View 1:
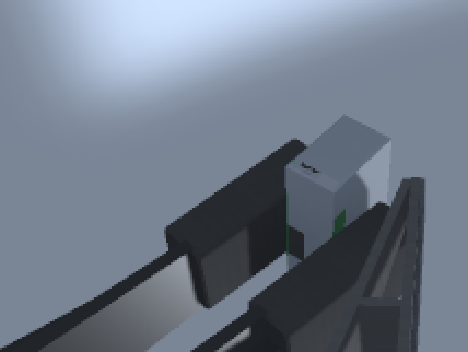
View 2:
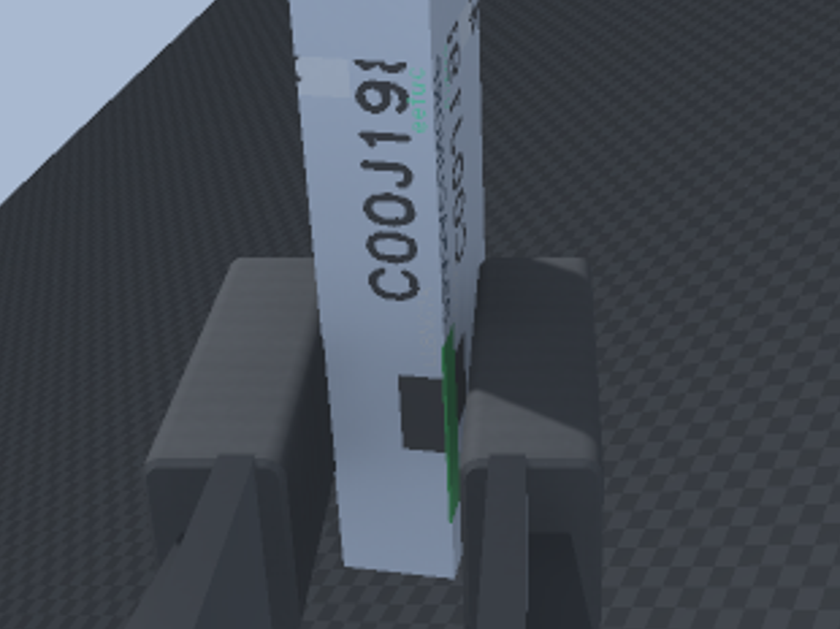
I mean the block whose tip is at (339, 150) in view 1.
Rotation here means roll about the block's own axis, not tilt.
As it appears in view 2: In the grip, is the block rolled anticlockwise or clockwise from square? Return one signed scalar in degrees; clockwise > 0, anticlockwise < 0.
9
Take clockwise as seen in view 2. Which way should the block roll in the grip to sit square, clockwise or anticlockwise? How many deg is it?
Anticlockwise, 9°
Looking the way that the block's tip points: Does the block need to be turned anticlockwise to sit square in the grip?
Yes
